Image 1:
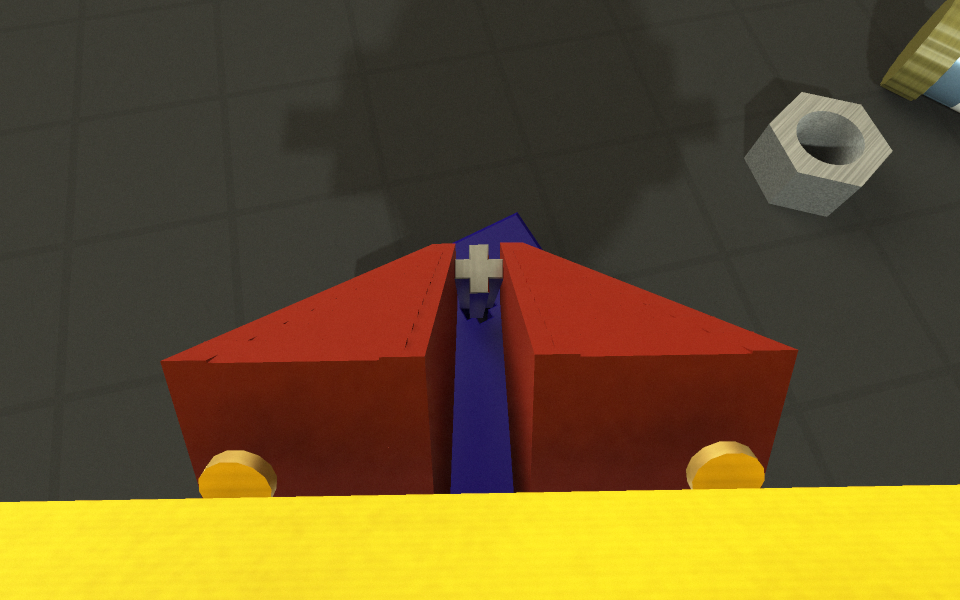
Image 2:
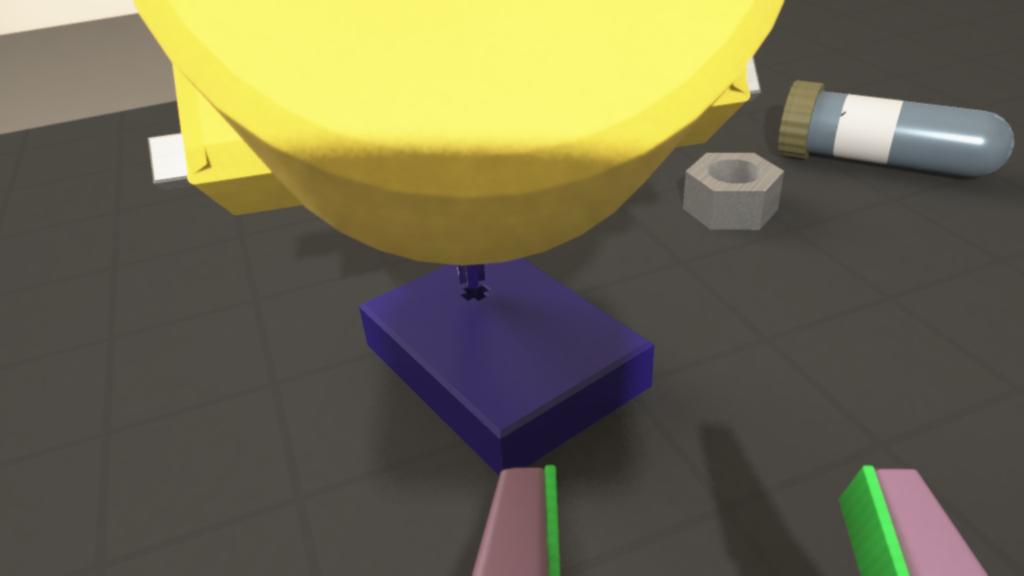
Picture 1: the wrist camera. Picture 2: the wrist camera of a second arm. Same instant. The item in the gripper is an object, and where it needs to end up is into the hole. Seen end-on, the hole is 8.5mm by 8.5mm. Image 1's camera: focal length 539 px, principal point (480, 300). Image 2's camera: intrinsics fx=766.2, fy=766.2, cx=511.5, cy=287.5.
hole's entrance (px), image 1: (478, 306)
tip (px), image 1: (476, 302)
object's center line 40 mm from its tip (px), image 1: (478, 276)
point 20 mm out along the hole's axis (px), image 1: (479, 273)
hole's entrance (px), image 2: (475, 292)
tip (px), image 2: (471, 278)
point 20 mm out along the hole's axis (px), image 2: (469, 238)
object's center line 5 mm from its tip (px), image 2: (470, 268)
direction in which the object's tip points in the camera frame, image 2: [0.02, 0.62, 0.78]
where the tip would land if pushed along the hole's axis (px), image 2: (473, 294)
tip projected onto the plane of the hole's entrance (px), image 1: (475, 311)

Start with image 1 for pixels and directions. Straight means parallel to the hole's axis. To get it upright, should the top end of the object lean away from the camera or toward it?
away

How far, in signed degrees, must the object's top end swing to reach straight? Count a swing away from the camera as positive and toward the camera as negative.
+16°

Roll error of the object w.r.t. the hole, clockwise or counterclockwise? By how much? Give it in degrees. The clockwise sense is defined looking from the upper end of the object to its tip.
clockwise, 28°

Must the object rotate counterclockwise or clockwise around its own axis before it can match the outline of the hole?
counterclockwise

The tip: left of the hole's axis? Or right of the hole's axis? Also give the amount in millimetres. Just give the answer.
left, 1 mm

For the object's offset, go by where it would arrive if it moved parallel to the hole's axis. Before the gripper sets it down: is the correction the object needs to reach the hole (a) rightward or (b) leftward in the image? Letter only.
a

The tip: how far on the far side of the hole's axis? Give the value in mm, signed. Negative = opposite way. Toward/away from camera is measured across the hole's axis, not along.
-1

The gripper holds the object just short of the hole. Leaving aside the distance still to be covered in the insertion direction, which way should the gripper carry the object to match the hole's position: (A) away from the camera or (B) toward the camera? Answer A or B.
A
